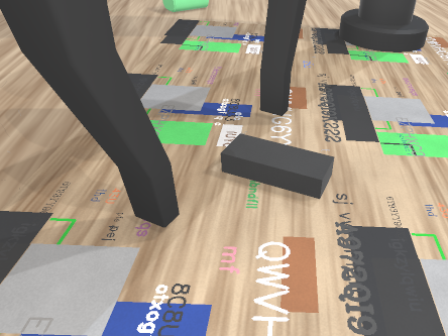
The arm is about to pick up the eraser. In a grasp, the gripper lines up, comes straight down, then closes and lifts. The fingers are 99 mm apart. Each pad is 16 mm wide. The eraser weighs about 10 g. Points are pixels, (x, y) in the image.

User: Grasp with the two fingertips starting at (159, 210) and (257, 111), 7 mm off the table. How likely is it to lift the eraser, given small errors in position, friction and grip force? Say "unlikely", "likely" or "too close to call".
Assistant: too close to call
